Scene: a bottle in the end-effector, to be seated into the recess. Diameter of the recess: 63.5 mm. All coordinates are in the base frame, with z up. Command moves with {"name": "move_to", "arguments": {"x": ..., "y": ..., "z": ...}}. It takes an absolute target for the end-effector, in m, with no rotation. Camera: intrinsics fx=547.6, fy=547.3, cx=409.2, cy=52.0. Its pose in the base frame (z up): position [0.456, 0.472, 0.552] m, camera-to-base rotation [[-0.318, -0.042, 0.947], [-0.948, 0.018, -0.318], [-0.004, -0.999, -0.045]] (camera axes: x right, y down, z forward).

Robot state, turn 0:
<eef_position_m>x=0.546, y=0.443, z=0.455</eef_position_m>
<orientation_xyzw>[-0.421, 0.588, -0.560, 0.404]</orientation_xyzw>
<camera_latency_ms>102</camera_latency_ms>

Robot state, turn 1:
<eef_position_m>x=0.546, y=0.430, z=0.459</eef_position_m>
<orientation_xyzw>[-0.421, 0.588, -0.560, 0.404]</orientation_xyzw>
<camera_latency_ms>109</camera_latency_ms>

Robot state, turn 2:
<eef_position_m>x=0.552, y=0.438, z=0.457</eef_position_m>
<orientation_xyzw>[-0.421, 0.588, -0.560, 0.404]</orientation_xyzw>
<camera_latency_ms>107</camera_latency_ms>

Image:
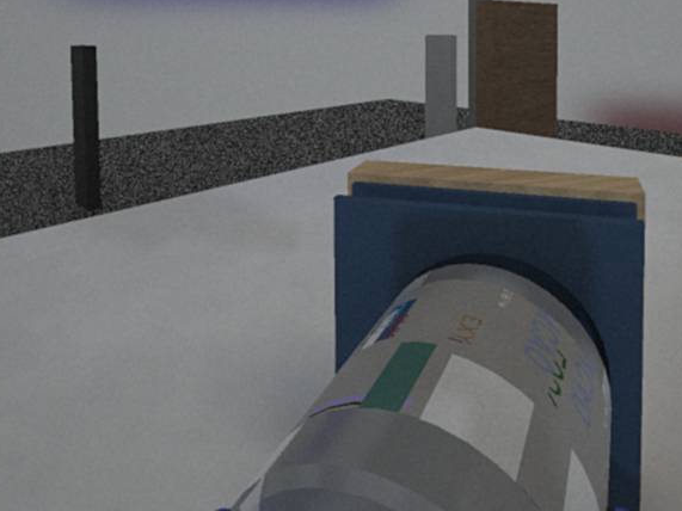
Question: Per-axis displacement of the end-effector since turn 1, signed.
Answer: x=0.006, y=0.008, z=-0.002
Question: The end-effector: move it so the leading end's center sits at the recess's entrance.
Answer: {"name": "move_to", "arguments": {"x": 0.560, "y": 0.433, "z": 0.454}}
